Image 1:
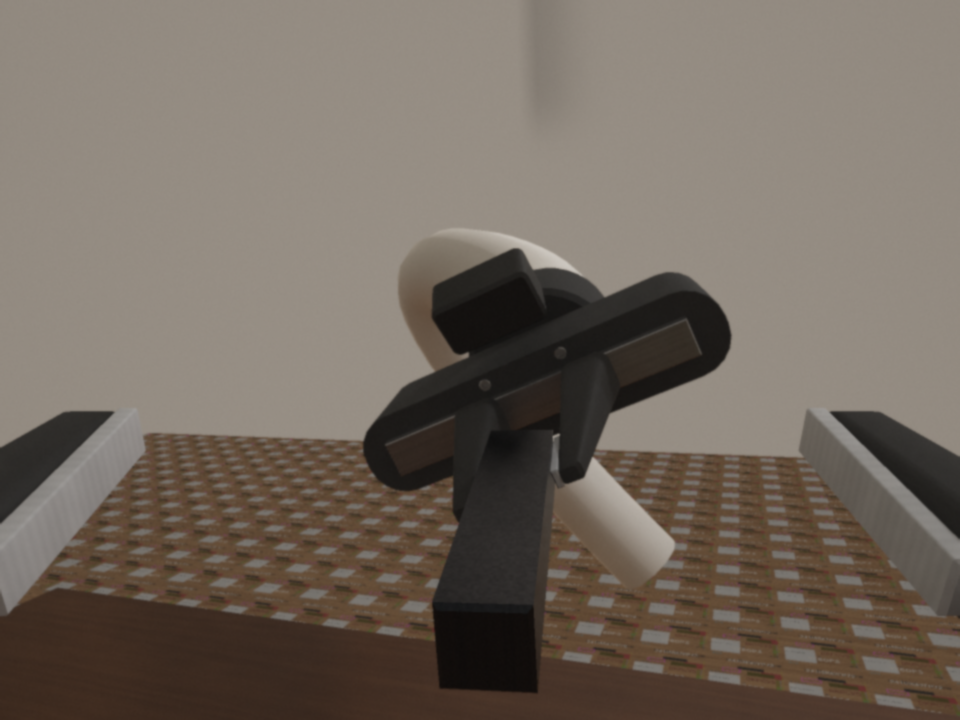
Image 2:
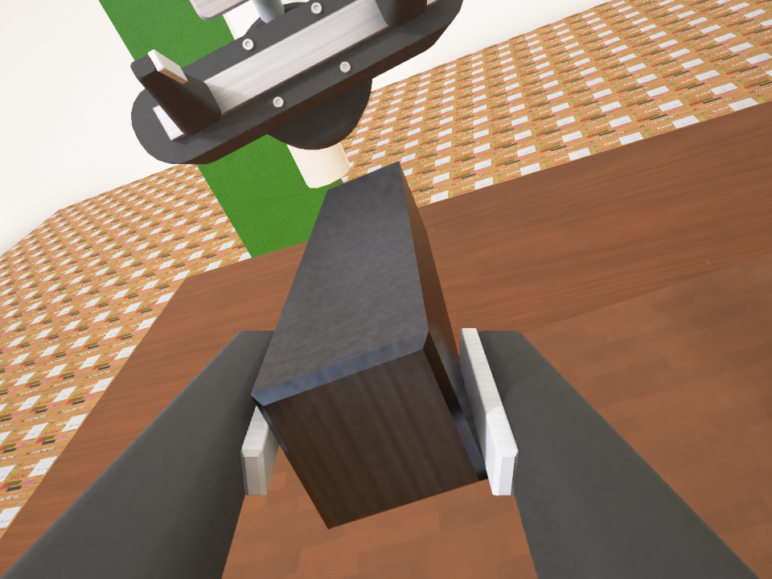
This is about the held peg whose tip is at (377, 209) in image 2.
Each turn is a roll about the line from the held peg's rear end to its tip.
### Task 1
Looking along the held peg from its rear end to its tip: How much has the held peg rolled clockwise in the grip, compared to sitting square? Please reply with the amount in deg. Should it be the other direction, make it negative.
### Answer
-22

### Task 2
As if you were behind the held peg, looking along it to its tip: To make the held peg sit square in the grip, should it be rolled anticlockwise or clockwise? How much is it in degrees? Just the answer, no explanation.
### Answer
22 degrees clockwise

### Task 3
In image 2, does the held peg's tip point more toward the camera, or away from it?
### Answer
away
